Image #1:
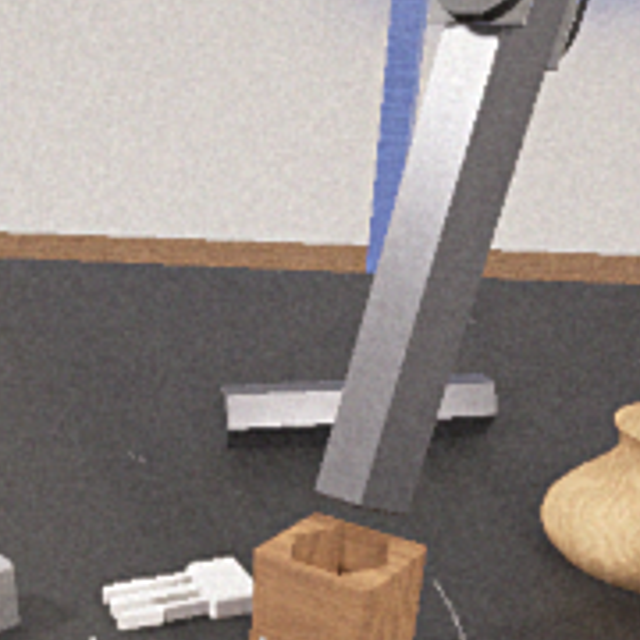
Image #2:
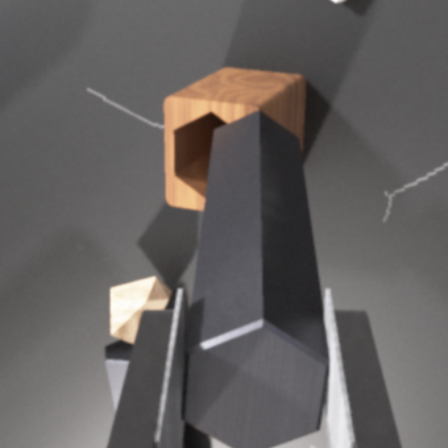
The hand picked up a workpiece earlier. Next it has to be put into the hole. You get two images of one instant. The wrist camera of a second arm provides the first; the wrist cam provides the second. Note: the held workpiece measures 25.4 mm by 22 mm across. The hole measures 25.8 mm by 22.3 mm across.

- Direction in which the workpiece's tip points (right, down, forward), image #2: [0.00, -0.49, 0.87]

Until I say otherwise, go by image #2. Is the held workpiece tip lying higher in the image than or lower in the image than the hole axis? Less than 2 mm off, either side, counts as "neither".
Higher

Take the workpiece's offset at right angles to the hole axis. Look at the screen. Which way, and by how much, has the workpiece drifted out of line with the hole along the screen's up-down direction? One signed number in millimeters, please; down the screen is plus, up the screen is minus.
-3.5 mm

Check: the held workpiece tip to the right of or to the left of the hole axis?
Right

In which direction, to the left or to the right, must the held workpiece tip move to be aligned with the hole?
Left

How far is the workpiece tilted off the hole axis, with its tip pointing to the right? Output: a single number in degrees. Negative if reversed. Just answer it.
-20

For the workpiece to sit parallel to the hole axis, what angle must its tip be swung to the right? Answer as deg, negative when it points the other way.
20
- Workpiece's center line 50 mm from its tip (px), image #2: [254, 233]
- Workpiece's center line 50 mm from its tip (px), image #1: [425, 283]

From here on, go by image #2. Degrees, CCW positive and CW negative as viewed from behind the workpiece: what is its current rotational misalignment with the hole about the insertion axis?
-4°

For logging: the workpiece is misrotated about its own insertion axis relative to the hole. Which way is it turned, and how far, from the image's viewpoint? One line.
clockwise 4 degrees
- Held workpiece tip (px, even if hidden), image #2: [254, 156]
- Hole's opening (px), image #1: [340, 549]
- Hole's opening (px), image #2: [211, 158]
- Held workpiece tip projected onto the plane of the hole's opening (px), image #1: [358, 524]
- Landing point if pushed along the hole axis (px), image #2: [261, 150]

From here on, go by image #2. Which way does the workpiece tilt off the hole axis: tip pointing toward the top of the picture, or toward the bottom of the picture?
Up
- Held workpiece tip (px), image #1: [360, 502]

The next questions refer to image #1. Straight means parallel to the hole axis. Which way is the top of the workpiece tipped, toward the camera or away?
away
